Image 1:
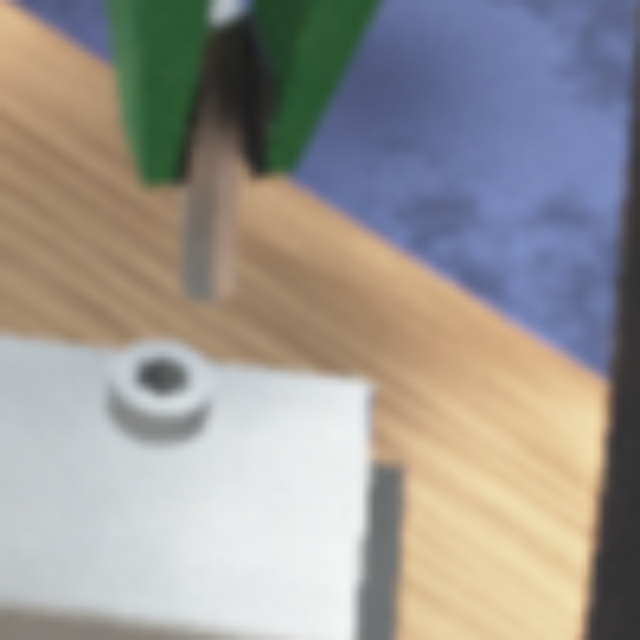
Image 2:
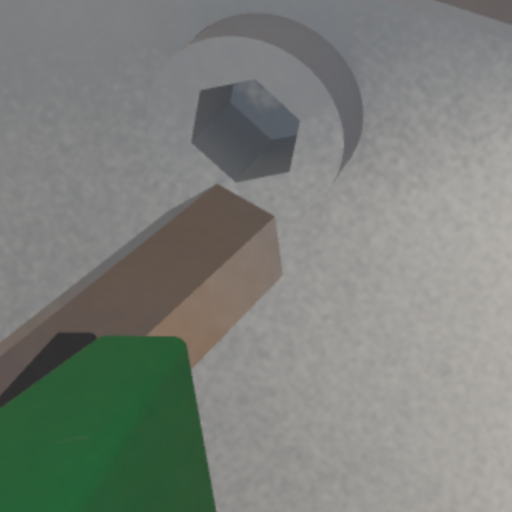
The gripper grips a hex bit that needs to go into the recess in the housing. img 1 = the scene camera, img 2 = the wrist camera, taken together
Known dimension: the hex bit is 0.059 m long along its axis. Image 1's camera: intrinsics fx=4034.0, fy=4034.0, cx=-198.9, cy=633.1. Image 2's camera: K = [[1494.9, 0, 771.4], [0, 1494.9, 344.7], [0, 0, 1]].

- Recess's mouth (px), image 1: (162, 377)
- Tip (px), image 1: (207, 287)
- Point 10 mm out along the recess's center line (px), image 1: (169, 334)
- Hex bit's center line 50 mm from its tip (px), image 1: (211, 50)
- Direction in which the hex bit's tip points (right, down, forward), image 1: [0.06, 0.68, 0.73]
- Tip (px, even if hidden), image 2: (228, 240)
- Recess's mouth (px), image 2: (245, 131)
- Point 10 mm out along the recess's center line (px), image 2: (210, 170)
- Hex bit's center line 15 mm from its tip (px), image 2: (140, 319)
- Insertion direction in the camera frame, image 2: [-0.02, -0.46, 0.89]
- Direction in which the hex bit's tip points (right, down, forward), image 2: [0.08, -0.43, 0.90]
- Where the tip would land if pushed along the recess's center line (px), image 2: (300, 147)
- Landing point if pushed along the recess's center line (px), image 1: (192, 380)
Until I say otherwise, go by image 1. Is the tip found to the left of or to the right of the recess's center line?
Right
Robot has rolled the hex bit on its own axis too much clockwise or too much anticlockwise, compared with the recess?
anticlockwise
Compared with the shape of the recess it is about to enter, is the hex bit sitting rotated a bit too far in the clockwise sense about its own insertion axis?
No
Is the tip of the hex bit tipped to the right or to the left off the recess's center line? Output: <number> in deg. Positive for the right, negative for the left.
6
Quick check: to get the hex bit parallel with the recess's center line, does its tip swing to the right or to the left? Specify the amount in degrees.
Left, 6 degrees
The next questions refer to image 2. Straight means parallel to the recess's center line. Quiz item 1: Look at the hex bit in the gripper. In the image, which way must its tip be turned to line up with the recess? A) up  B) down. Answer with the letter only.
A
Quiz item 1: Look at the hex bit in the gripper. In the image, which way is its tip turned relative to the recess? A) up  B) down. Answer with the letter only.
B
